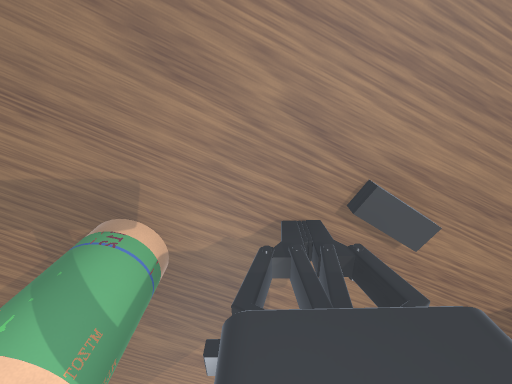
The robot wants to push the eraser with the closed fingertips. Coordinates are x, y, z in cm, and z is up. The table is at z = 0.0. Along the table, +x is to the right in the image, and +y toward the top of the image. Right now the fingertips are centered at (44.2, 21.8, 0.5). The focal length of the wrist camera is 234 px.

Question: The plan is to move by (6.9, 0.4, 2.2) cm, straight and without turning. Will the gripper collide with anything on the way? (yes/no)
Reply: no

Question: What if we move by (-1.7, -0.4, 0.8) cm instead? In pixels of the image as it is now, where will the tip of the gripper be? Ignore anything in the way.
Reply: (274, 242)

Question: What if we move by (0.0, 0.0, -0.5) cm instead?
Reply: (299, 225)
